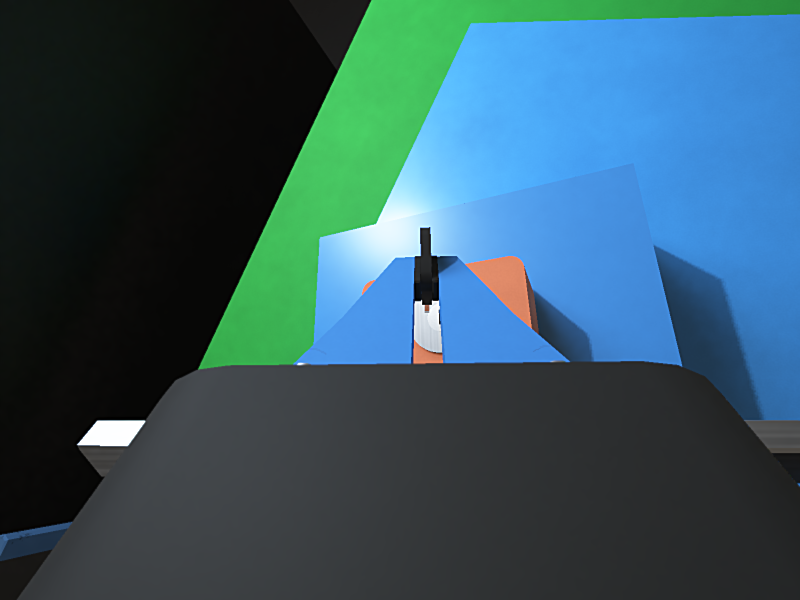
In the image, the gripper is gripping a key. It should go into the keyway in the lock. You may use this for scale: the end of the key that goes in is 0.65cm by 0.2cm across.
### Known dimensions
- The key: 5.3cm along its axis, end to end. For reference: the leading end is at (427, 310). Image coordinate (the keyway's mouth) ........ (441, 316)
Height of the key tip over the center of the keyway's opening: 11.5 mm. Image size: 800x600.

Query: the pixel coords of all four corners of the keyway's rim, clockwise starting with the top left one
(438, 309), (443, 308), (444, 324), (439, 324)

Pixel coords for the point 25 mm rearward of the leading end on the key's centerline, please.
(426, 289)

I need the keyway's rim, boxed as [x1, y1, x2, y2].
[438, 308, 444, 324]

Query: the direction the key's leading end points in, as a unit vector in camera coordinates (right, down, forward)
[0.07, 0.32, 0.94]

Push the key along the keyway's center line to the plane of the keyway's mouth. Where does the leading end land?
(436, 317)

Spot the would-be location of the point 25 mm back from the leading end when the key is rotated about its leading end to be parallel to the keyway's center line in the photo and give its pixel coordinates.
(402, 291)

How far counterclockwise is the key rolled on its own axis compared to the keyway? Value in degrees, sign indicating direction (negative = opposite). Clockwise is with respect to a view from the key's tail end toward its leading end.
-1

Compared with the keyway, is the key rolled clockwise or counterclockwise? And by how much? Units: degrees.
1 deg clockwise

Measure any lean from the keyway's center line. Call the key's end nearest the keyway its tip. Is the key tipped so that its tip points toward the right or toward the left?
Its tip points toward the left.

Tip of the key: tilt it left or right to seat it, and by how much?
Right by 20°

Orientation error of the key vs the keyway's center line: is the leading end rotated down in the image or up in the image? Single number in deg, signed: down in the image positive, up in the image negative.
0

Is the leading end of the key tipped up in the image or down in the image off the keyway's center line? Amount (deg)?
0 deg

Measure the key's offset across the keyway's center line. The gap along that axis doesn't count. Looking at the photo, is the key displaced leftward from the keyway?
Yes
